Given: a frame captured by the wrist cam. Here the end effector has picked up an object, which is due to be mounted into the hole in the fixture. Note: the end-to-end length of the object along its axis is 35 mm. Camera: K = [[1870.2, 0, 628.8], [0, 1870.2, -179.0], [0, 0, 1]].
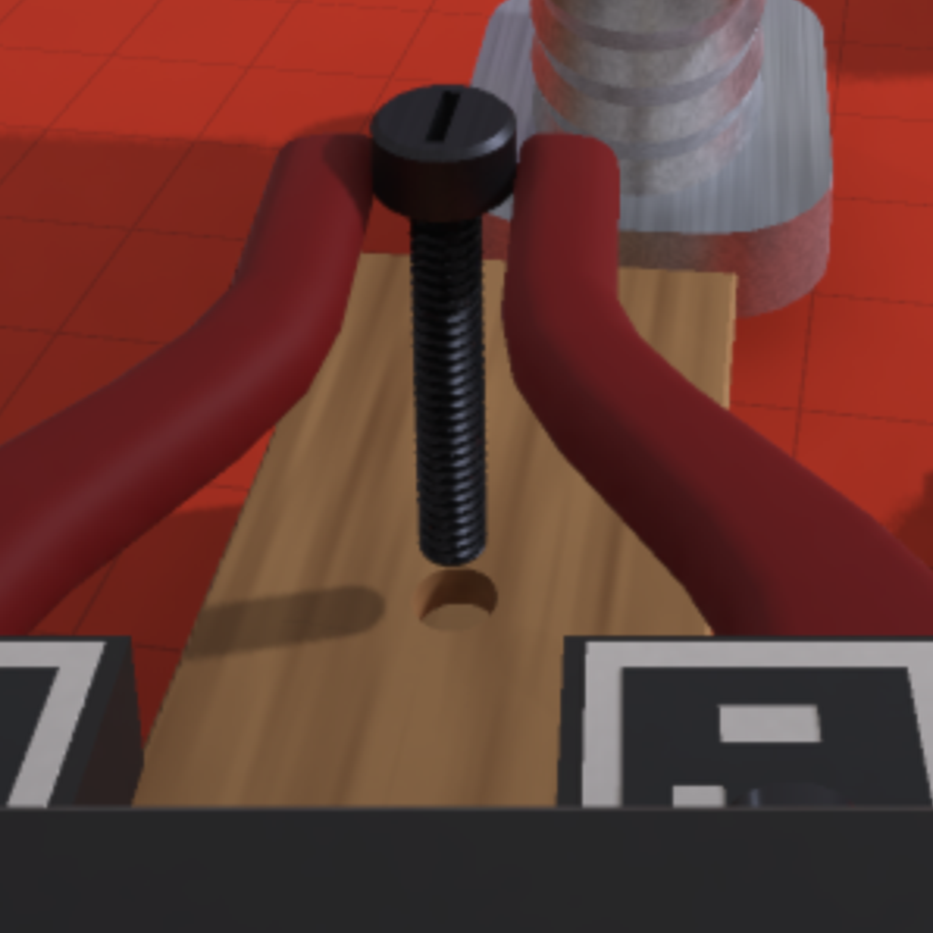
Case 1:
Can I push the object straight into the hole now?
Yes. It's lined up and straight, so push it straight in.
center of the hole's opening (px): (454, 598)
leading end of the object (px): (453, 544)
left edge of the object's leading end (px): (419, 546)
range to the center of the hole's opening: 14.7 cm
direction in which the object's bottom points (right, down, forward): [-0.02, 0.93, 0.36]
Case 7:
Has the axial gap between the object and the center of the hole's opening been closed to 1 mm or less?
no
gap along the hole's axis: 4.6 mm
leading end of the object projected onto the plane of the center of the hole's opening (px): (455, 594)
